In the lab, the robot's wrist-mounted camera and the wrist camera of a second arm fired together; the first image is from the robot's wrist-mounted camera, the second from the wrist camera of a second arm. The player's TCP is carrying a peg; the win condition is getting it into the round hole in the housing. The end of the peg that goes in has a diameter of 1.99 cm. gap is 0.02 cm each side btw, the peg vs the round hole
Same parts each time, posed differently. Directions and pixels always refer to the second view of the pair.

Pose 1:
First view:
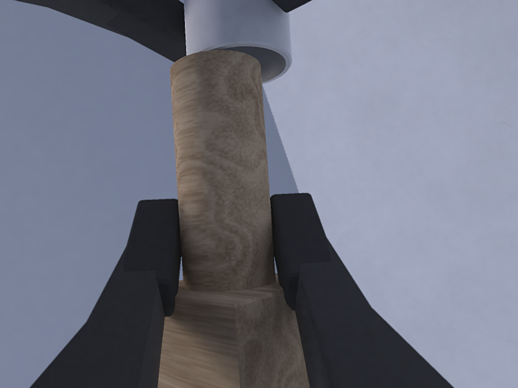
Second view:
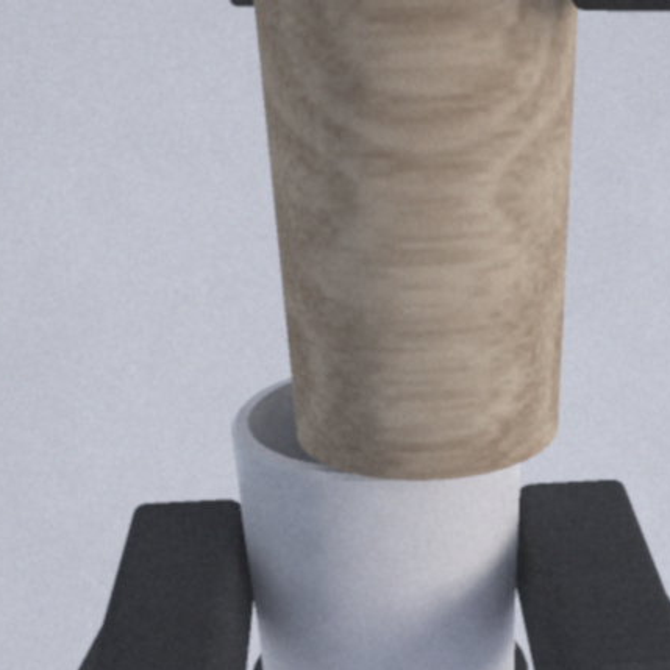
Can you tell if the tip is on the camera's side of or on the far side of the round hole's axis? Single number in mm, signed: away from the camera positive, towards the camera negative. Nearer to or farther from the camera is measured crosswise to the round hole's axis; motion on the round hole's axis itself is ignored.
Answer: -3.6

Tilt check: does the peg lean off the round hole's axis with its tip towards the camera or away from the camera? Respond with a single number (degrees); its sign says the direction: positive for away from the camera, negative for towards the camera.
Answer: -1

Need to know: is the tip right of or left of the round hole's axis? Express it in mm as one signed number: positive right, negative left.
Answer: 3.9

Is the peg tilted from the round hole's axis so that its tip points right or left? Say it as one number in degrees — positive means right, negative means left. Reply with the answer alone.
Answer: 0

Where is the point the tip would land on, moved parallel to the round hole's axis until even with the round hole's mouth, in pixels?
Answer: (427, 427)

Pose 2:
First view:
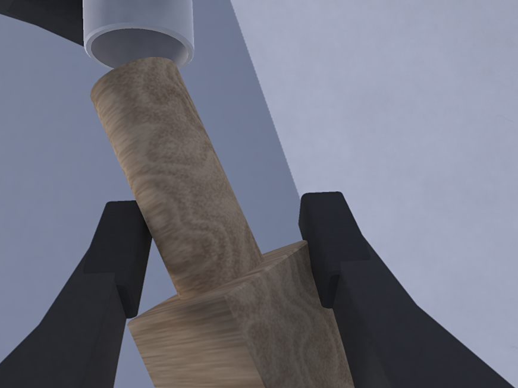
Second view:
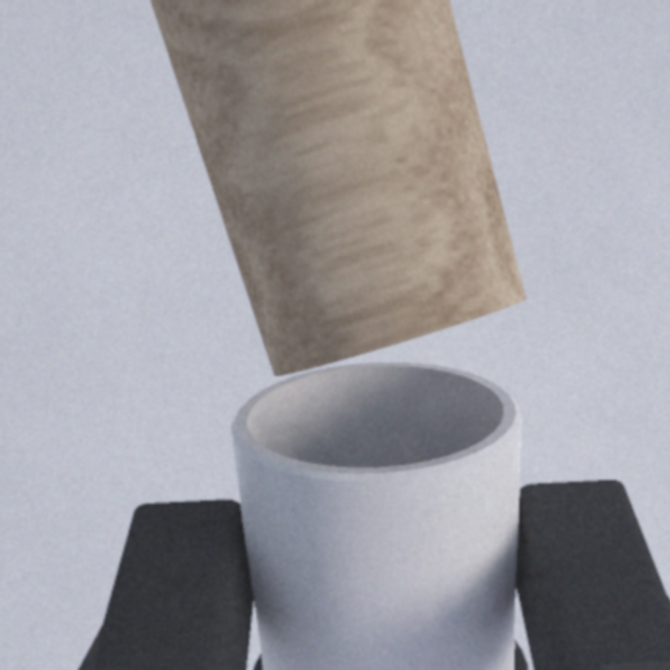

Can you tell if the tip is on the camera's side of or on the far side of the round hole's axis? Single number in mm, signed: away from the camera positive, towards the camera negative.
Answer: -0.5

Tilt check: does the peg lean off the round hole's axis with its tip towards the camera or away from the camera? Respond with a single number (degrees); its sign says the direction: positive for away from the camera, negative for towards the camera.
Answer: -16

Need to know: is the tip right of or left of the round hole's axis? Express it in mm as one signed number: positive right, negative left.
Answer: 2.1

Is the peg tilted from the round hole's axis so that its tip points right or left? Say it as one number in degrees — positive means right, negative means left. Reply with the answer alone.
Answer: 14

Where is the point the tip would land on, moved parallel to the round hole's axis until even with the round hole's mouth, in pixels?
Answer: (402, 412)

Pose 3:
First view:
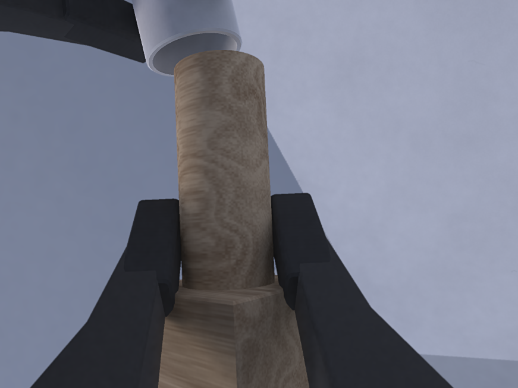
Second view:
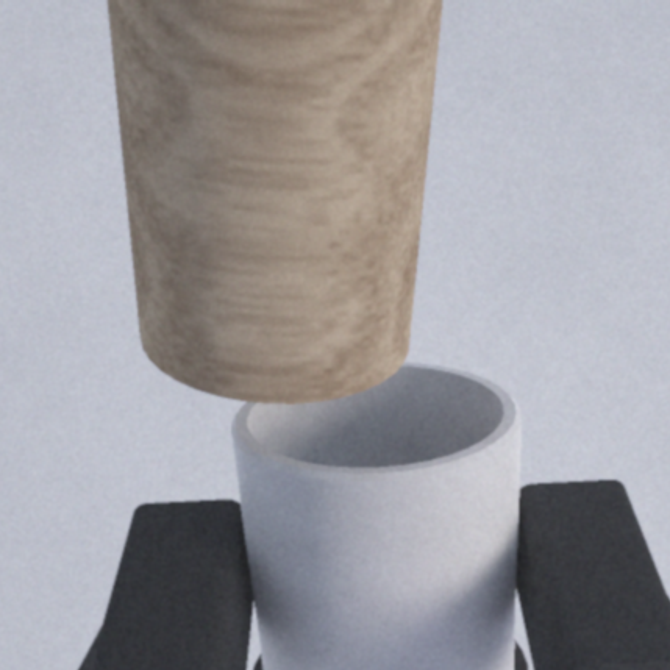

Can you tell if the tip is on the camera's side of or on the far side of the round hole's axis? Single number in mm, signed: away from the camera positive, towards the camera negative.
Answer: -0.9

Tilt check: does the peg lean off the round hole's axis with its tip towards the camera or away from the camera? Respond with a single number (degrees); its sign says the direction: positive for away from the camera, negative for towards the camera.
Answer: 9

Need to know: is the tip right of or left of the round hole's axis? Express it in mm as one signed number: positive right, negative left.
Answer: -7.1

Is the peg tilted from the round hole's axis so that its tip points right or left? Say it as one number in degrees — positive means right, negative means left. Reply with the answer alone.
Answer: -6

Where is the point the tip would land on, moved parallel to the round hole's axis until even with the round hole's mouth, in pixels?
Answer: (286, 421)
